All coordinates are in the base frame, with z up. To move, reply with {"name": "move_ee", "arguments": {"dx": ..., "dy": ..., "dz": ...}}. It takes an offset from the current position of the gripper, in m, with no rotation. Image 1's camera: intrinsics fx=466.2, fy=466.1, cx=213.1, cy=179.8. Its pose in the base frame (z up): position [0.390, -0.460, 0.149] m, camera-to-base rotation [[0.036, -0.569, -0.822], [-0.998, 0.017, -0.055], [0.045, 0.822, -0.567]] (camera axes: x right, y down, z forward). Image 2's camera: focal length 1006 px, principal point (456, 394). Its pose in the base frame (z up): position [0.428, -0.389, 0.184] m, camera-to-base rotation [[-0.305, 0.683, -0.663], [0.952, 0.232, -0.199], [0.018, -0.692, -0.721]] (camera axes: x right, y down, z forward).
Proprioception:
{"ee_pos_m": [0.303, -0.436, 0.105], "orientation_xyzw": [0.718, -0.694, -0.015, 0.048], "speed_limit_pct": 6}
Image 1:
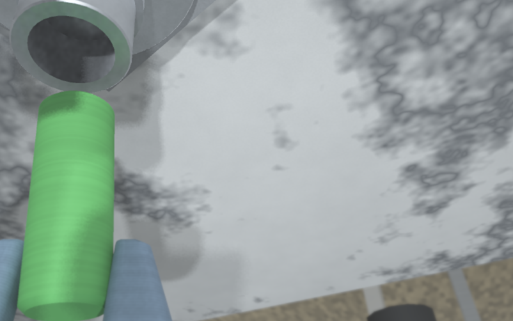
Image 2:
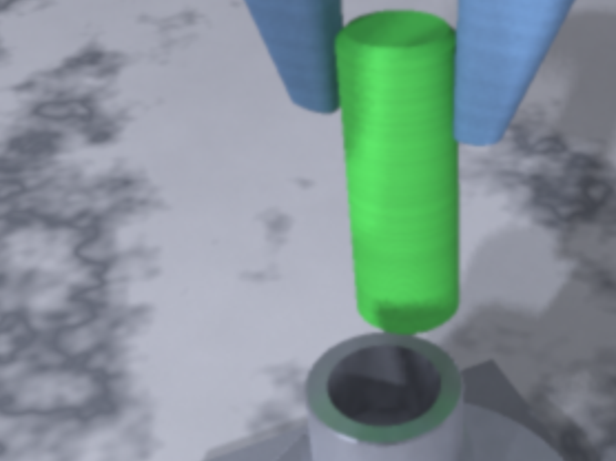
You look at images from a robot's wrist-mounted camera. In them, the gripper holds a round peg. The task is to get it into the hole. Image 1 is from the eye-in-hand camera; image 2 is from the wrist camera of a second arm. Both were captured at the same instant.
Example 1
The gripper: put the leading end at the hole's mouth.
{"name": "move_ee", "arguments": {"dx": 0.012, "dy": 0.000, "dz": -0.007}}
